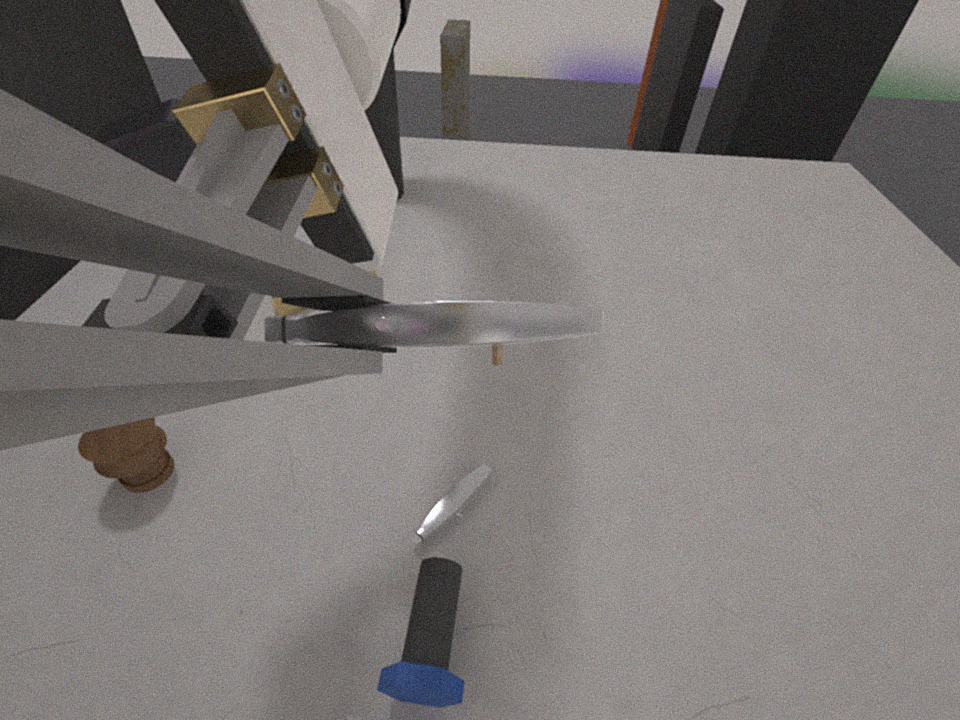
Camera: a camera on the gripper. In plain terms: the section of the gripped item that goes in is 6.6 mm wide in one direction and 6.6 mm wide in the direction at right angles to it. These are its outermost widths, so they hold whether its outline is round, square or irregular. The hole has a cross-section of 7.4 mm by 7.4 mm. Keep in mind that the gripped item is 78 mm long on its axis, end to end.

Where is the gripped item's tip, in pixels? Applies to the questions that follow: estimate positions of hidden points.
(273, 330)
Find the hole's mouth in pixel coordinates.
(217, 325)
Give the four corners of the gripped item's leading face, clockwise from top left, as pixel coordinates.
(263, 316), (282, 317), (282, 344), (264, 343)
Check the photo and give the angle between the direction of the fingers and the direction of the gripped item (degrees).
90 degrees
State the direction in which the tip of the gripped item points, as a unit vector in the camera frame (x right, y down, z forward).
[-0.96, 0.01, 0.28]
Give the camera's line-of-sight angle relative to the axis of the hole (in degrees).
45 degrees
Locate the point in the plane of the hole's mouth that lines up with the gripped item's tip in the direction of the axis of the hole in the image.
(222, 331)
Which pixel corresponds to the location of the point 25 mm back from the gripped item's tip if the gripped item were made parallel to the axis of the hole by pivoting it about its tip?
(364, 329)
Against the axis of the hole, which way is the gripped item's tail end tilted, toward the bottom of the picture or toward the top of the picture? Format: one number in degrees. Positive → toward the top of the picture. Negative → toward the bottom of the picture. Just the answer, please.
1
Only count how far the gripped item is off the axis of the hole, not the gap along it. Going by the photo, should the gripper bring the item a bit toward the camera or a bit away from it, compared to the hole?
A bit toward the camera, 1.6 mm.
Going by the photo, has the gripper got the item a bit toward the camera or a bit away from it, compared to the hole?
A bit away from the camera, 1.6 mm.
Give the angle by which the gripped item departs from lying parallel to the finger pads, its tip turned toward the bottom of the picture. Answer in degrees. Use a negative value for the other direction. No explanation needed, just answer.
1
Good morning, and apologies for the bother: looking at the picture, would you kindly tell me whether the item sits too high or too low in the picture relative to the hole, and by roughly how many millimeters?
Too low, by 1.5 mm
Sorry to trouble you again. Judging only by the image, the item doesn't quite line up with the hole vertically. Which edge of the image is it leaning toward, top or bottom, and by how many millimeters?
Bottom, 1.5 mm
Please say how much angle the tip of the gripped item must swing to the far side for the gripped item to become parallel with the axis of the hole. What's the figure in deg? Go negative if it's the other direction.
0
